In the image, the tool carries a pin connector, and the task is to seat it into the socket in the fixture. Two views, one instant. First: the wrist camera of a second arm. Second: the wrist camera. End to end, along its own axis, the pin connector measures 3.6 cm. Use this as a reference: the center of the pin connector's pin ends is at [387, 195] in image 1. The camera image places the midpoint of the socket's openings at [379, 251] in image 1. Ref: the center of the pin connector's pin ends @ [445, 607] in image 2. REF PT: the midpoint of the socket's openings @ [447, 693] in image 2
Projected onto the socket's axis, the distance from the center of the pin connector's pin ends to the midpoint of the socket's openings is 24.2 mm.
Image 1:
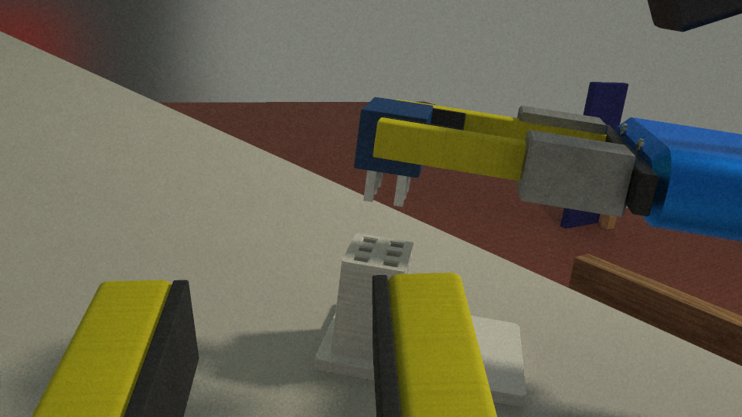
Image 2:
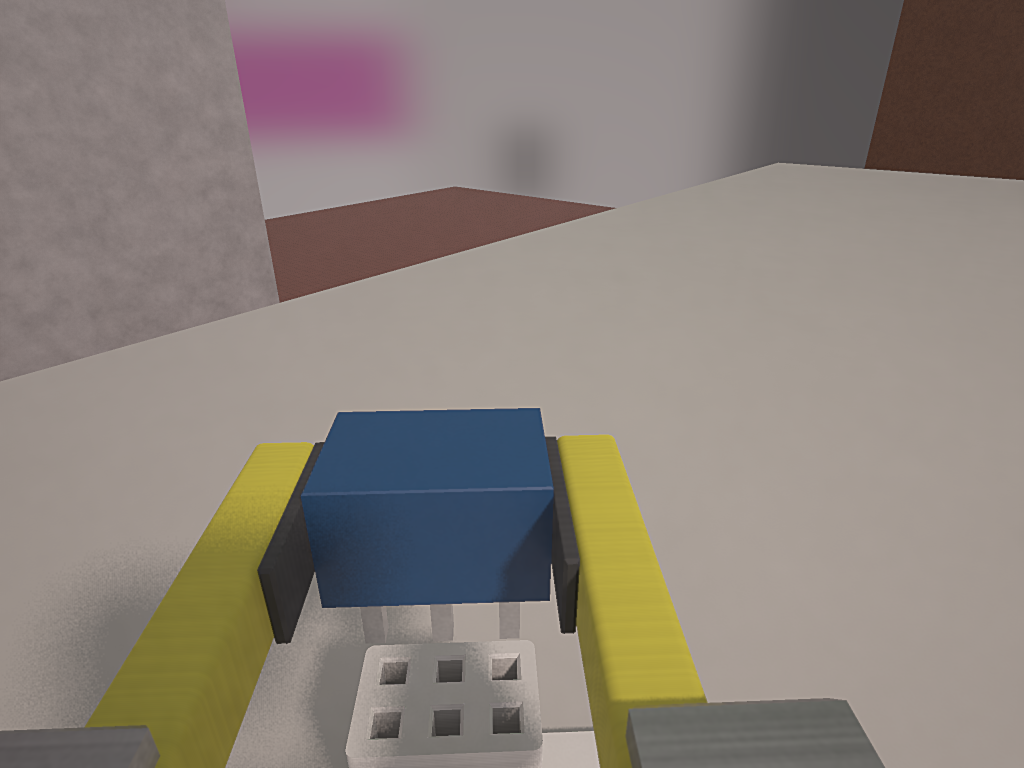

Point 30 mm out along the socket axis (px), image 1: [388, 181]
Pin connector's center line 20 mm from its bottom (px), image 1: [393, 147]
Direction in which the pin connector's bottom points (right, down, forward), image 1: [-0.13, 0.95, 0.28]
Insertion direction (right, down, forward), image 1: [-0.13, 0.95, 0.28]
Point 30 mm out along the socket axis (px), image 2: [439, 585]
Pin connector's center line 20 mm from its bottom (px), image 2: [439, 524]
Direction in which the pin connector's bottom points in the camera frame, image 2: [0.00, 0.90, 0.44]
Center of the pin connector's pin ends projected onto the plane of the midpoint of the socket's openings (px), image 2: [451, 692]
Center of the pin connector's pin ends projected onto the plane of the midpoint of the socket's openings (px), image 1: [379, 250]

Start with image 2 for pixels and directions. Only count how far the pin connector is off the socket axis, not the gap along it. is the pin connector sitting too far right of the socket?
yes

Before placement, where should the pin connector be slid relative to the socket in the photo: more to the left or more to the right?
It should be slid more to the left.
